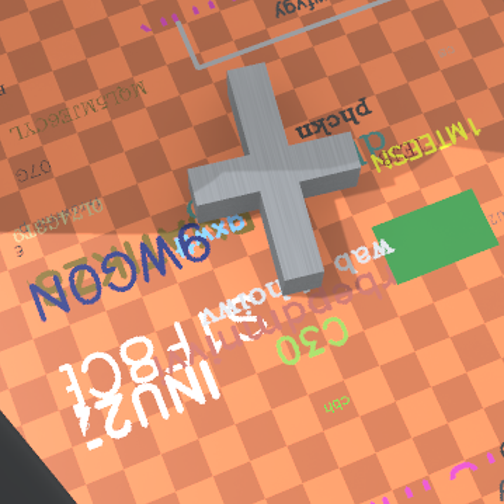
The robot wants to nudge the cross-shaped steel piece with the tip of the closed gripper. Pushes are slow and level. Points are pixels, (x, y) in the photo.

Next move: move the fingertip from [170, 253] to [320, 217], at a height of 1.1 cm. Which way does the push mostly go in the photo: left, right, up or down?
right

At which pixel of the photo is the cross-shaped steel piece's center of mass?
[273, 177]

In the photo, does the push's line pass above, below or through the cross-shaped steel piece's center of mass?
Below it

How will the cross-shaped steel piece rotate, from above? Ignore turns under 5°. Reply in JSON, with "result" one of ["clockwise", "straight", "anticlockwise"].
{"result": "anticlockwise"}
